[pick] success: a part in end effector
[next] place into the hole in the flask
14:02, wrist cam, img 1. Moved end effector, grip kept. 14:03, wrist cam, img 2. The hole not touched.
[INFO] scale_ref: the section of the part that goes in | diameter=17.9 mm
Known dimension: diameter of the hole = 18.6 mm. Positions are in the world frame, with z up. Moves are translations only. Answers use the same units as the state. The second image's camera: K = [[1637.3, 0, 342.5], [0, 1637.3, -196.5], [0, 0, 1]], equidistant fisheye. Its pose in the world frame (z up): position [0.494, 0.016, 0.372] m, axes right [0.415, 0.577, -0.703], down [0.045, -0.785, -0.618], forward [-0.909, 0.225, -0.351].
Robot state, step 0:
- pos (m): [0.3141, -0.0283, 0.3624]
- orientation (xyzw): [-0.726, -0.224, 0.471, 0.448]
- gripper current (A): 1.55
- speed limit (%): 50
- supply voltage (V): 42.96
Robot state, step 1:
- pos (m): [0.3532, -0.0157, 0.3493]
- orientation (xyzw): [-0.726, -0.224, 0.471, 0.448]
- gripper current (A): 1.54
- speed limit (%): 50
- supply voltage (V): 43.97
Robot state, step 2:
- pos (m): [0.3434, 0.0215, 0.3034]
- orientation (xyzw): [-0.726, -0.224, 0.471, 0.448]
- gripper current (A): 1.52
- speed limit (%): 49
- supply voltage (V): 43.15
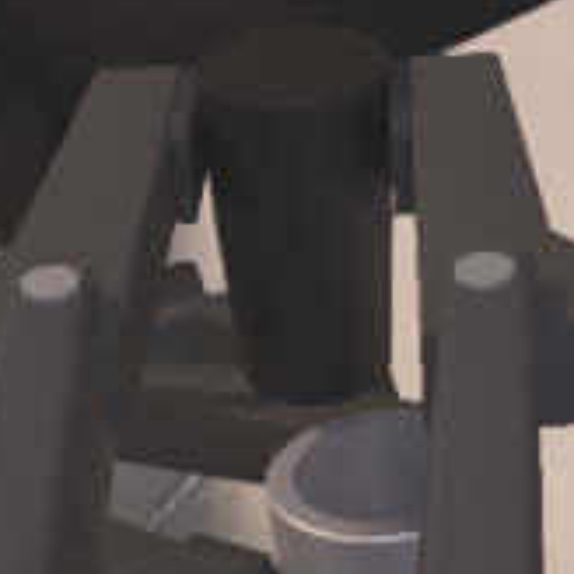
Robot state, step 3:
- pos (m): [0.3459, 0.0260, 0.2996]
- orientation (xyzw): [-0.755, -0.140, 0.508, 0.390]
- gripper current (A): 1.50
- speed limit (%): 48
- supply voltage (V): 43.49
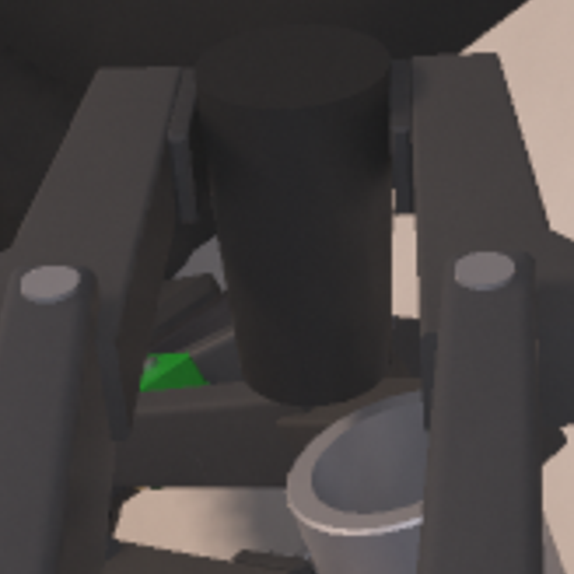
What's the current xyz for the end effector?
[0.3459, 0.0260, 0.2996]
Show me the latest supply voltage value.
43.49 V
